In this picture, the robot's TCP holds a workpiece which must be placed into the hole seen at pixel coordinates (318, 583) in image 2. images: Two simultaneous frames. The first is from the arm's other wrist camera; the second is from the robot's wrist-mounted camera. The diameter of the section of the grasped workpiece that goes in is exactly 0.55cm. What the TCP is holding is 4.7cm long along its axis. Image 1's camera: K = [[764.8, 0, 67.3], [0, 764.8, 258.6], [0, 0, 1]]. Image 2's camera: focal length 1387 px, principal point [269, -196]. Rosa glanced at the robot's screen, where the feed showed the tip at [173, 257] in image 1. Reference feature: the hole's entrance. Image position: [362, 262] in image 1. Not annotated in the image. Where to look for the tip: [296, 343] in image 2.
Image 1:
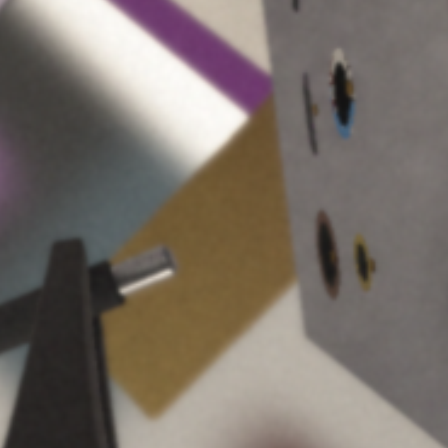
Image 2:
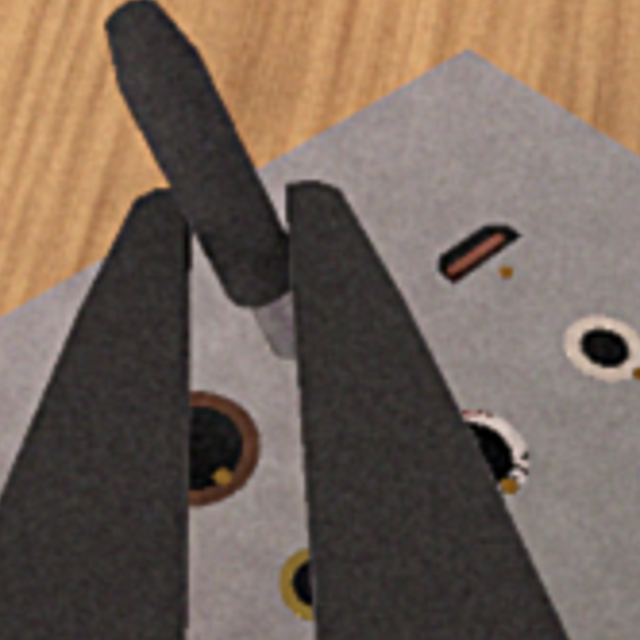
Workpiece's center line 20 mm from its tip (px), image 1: [68, 301]
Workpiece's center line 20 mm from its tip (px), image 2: [232, 216]
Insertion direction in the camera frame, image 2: [0.01, 0.89, 0.46]
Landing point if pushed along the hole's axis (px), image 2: [295, 509]
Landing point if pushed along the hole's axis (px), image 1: [344, 234]
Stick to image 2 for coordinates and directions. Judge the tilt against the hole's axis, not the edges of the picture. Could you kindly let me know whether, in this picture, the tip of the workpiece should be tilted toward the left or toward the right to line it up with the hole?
The tip should be tilted toward the left.
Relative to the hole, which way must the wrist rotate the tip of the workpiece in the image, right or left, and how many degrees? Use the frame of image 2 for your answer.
Left, 19.1 degrees
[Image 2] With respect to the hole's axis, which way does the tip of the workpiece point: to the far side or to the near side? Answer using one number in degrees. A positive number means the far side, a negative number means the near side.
1.9
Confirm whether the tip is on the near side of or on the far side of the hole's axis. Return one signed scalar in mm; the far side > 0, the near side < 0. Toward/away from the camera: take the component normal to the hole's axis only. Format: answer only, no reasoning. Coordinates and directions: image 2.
9.1
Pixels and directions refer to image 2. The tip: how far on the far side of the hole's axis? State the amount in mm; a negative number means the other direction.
9.1
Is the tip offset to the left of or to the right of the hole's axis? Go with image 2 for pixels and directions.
Left
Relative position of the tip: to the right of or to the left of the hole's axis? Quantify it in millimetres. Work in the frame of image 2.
2.7 mm left
